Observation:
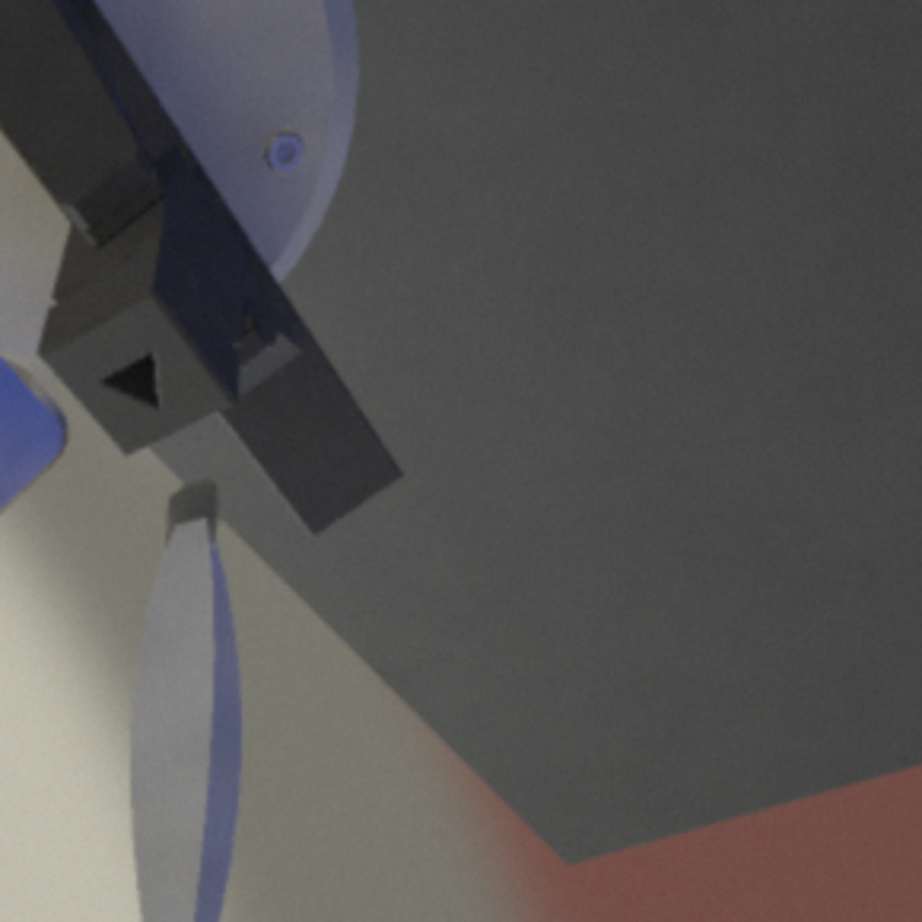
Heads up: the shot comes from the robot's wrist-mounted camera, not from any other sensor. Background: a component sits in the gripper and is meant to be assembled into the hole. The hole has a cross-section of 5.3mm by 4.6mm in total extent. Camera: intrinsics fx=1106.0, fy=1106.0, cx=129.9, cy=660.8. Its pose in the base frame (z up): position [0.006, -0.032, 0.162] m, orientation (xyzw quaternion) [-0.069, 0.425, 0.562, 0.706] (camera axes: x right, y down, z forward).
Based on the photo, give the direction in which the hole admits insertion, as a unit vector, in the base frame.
[0.99, 0.17, 0.04]
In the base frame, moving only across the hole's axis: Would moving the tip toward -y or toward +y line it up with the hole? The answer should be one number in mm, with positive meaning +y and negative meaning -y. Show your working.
Move to the right ≈ -6.0 mm, along [-0.11, 0.77, -0.63]
Move further from the camera ≈ -8.5 mm, along [-0.13, 0.62, 0.77]
y: -6.0 × 0.77 + -8.5 × 0.62 = -9.9 mm
=> -9.9
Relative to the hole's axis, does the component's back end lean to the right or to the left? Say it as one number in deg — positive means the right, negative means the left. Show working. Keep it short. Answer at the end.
Tip at (198, 487)
30 mm back along its center line: (185, 783)
If it were straight, that would be at (170, 787)
The difference has a component of 13.6 px to the right
At about 15.12 px/mm, that's 13.6 / 15.12 = 0.9 mm
Its back end leans asin(0.9 / 30) = 2° that way, so its tip points to the left
=> +2
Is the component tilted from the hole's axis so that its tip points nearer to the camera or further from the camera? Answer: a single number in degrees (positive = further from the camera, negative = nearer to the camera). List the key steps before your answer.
If it were straight, the component would be seen about 41° from end-on
It's seen about 40° from end-on
Its back end leans 41 - 40 = 1° nearer to the camera, so its tip points further from the camera
=> +1
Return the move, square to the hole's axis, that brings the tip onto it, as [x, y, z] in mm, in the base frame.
[1.8, -9.9, -2.8]
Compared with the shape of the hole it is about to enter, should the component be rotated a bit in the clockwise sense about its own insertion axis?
No
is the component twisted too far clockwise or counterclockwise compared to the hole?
clockwise
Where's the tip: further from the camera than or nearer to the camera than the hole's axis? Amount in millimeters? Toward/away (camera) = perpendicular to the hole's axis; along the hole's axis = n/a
further, 8.5 mm
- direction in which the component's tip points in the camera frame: [0.07, -0.75, 0.65]
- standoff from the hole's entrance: 1.8 mm
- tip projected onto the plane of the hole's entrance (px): (200, 473)
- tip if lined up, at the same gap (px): (135, 395)
